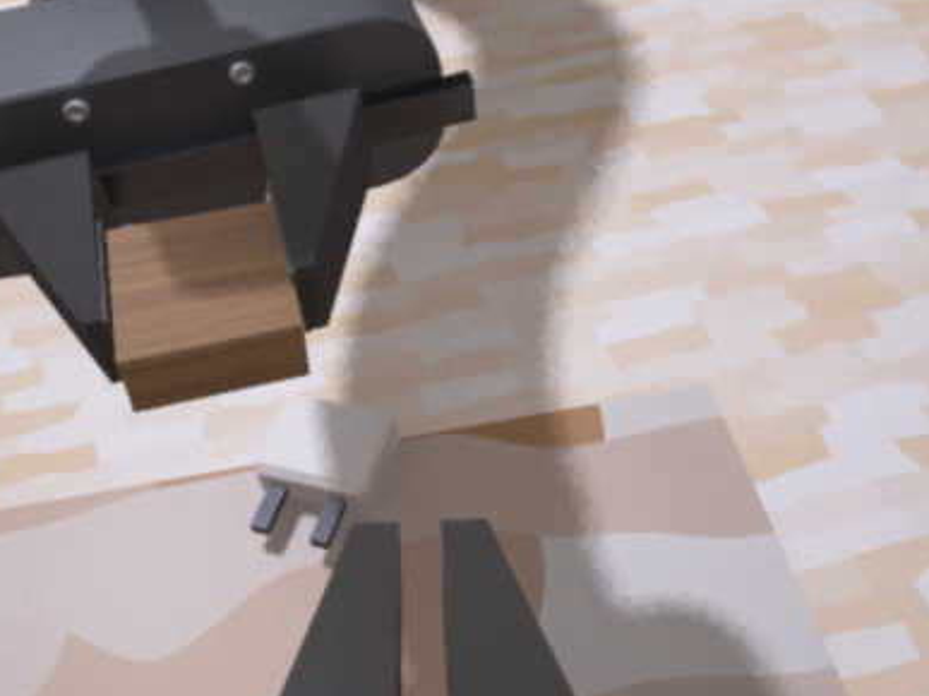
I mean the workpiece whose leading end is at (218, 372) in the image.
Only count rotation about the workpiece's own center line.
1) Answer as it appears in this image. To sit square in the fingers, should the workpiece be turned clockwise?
No
